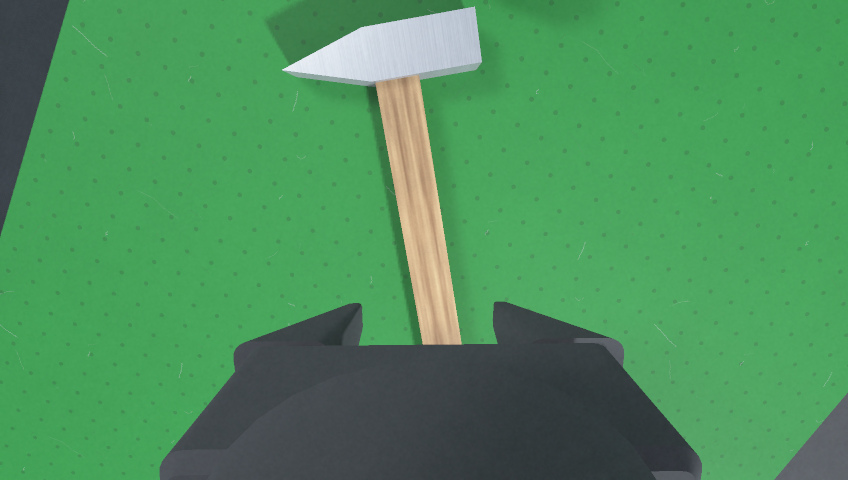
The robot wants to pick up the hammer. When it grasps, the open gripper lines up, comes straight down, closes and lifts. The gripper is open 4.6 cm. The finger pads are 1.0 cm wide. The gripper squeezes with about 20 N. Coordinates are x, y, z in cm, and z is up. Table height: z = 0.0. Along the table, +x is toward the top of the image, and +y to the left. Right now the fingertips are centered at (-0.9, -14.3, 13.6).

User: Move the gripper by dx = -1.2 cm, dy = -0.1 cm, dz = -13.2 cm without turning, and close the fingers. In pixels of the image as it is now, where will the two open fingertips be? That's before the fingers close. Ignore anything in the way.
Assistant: (392, 252) and (462, 251)

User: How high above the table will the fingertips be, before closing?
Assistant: 0.4 cm

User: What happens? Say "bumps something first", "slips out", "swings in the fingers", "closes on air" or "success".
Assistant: swings in the fingers

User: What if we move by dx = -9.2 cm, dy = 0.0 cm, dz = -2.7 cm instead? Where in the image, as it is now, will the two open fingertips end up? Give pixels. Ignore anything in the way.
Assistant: (377, 477) and (476, 476)

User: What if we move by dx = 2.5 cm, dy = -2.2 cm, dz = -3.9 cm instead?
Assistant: (425, 223) and (533, 222)
